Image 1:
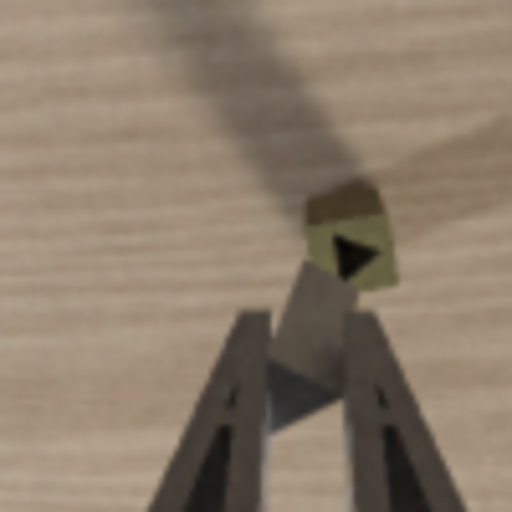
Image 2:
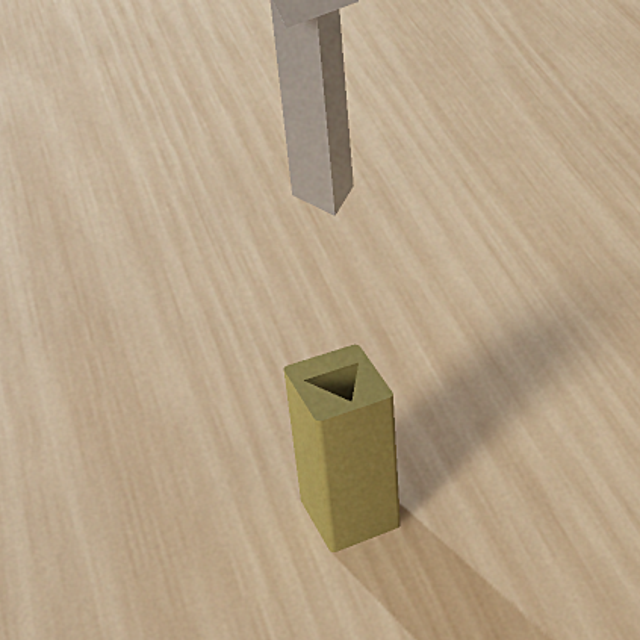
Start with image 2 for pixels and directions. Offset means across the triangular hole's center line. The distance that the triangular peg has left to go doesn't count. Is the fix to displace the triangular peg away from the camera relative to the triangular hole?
No

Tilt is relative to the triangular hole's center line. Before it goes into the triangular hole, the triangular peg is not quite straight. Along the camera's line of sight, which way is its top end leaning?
Away from the camera

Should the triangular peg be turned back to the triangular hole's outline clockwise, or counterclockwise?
counterclockwise

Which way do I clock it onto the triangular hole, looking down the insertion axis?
Counterclockwise

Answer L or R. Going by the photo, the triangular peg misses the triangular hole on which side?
R

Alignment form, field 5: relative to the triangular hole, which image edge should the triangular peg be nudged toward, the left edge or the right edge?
Left edge

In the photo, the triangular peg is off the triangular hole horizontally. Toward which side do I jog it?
The left side
